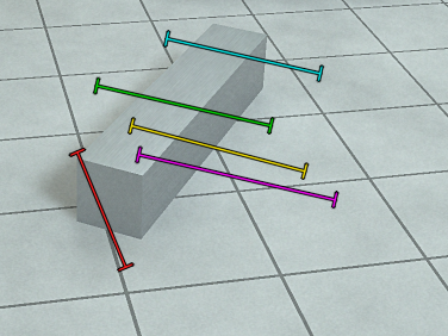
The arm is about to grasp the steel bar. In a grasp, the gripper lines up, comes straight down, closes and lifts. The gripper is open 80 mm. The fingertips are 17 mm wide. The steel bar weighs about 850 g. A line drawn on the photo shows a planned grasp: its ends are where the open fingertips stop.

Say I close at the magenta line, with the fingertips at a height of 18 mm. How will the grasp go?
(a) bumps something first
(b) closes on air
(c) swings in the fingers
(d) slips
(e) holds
a
